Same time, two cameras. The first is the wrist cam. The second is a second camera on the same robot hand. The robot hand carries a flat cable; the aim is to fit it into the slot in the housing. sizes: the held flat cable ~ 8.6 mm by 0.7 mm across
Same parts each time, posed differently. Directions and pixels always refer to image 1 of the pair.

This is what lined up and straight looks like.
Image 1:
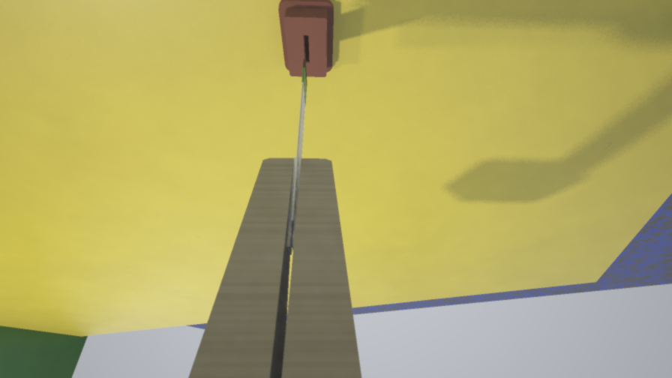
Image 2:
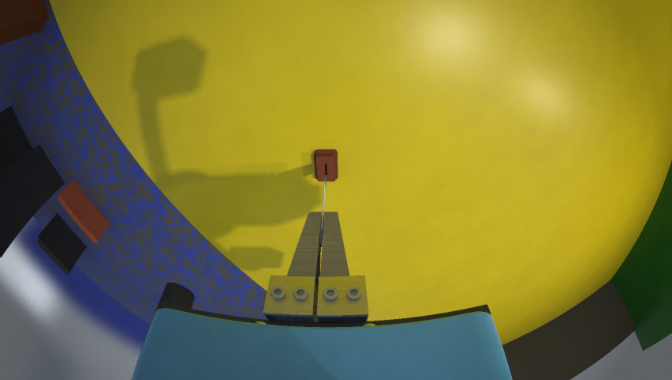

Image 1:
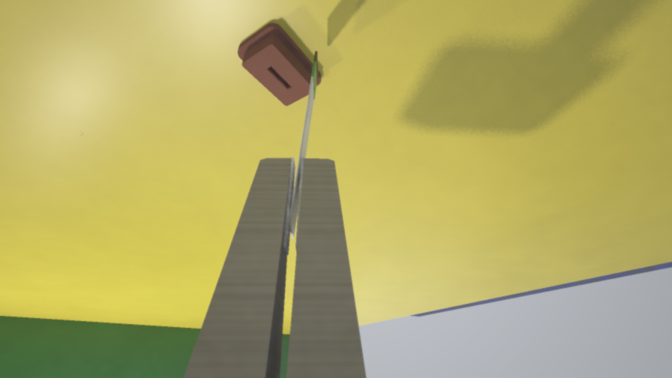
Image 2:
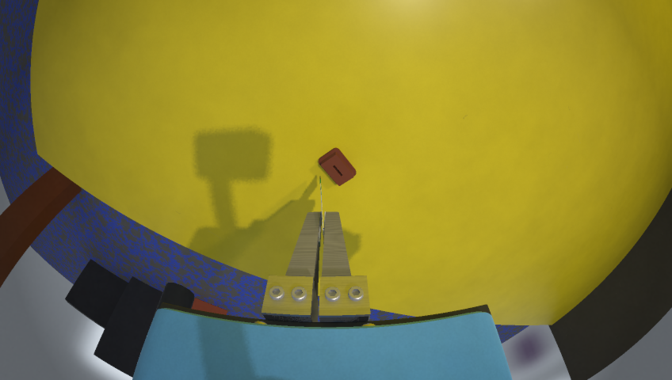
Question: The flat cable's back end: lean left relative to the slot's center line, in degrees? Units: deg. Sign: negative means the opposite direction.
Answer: 4

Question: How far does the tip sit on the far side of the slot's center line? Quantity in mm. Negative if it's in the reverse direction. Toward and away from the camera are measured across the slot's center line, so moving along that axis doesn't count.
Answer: -8.6

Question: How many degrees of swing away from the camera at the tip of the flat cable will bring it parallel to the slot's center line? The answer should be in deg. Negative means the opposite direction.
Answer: 3
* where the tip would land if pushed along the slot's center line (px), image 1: (316, 60)
